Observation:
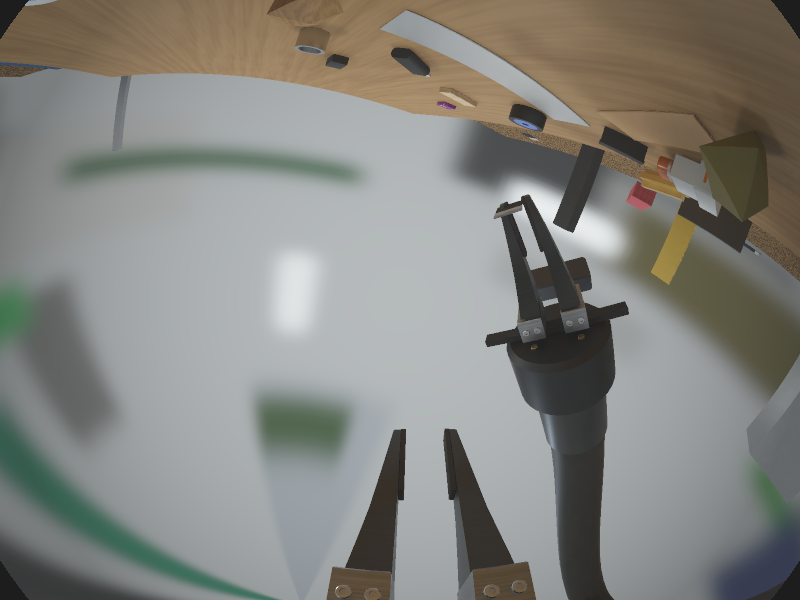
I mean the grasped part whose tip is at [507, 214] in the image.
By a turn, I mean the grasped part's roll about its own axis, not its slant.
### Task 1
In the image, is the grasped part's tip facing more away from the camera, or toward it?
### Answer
toward
